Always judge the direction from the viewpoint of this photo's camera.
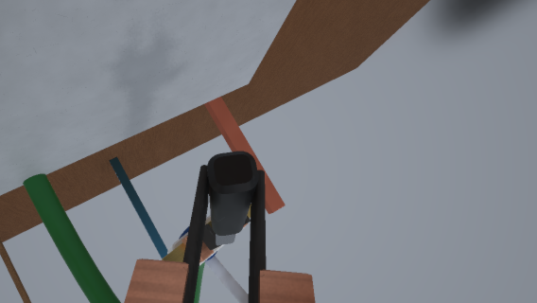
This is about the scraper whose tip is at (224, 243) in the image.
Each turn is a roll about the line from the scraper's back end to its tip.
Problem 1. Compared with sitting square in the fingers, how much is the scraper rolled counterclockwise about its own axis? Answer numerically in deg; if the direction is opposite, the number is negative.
14
